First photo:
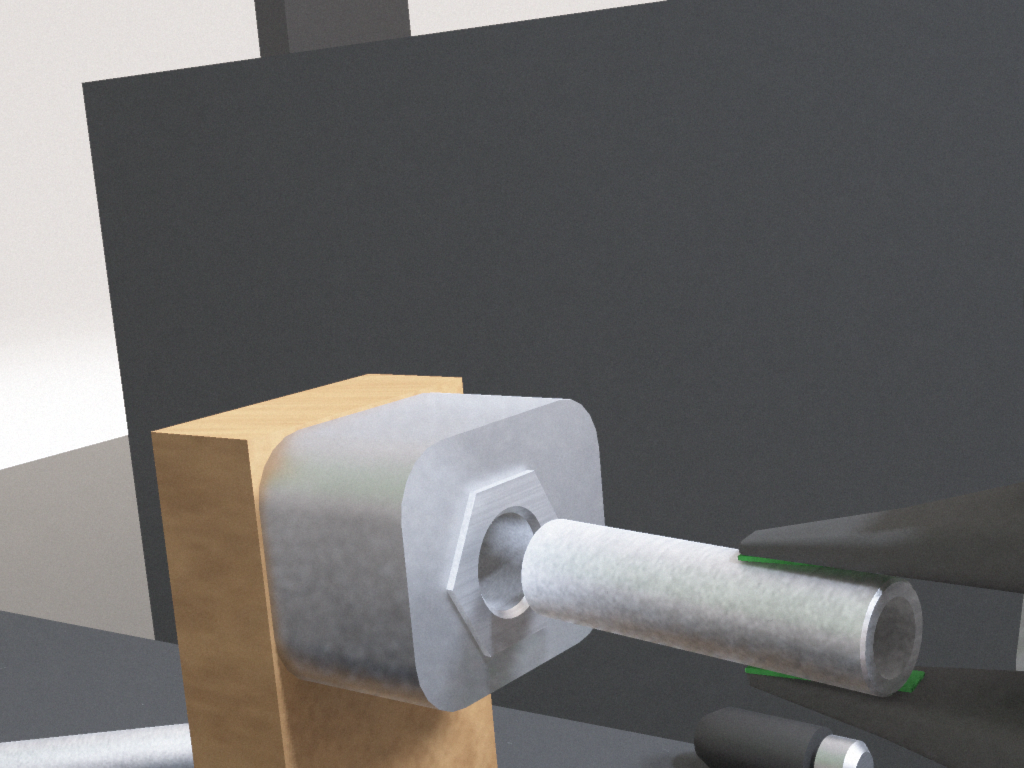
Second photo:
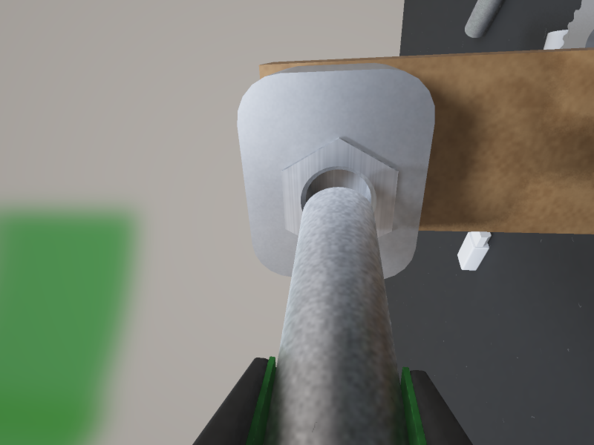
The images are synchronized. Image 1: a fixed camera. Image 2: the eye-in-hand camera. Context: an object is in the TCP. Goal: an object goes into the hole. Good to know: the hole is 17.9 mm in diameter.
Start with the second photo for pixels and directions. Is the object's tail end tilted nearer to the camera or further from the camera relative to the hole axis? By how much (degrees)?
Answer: Further, 7°
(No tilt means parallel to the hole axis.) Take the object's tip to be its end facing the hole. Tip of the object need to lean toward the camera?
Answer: No
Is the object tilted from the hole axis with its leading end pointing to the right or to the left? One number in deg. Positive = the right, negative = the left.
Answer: 0
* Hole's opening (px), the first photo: (512, 562)
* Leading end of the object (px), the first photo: (555, 568)
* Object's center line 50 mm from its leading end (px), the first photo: (795, 617)
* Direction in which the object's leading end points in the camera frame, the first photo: [-0.72, -0.06, 0.69]
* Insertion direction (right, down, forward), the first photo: [-0.80, -0.03, 0.60]
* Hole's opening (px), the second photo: (337, 202)
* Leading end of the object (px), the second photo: (337, 218)
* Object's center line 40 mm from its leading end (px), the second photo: (336, 372)
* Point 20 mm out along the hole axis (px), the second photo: (337, 240)
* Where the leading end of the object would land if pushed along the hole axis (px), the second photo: (338, 202)
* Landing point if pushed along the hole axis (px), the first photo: (512, 562)
